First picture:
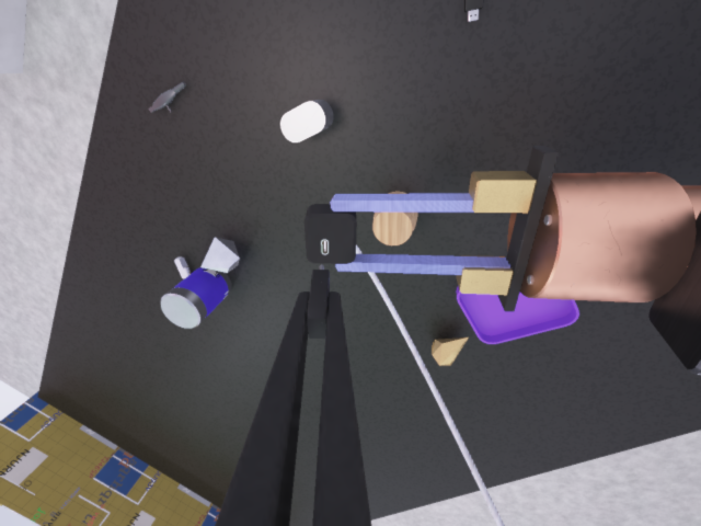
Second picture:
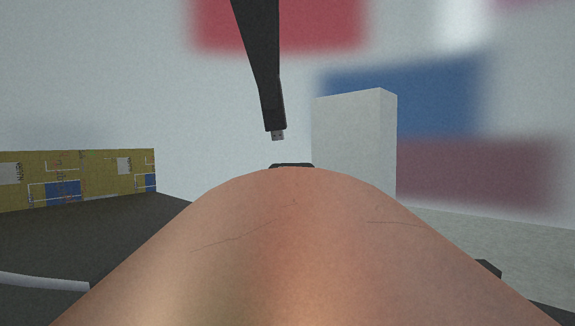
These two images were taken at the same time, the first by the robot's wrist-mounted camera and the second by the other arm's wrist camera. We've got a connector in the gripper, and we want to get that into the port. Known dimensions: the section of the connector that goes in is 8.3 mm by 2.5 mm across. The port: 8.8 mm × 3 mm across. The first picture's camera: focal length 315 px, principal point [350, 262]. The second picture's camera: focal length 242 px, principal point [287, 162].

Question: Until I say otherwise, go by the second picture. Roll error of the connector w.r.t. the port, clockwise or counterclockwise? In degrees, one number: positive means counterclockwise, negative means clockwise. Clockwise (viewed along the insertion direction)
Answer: 0
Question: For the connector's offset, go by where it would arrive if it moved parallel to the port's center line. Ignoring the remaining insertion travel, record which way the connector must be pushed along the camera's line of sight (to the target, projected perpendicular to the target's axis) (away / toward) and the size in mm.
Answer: Toward, 1.0 mm
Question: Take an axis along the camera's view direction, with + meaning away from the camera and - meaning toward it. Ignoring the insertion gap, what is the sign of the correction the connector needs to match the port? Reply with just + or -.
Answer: -
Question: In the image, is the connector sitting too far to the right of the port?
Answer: No
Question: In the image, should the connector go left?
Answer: No
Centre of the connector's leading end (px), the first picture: [322, 270]
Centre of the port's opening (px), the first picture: [324, 247]
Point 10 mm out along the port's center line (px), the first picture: [324, 255]
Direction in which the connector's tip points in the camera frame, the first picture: [-0.02, -0.60, 0.80]
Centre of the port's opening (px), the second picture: [285, 167]
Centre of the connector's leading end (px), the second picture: [278, 140]
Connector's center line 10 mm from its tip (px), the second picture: [275, 124]
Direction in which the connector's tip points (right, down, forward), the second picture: [0.14, 0.94, 0.32]
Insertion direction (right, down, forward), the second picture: [0.04, 0.95, 0.32]
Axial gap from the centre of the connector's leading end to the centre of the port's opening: 18.9 mm
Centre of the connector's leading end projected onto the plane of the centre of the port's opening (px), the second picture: [279, 167]
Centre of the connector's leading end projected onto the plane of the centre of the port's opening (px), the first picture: [324, 252]
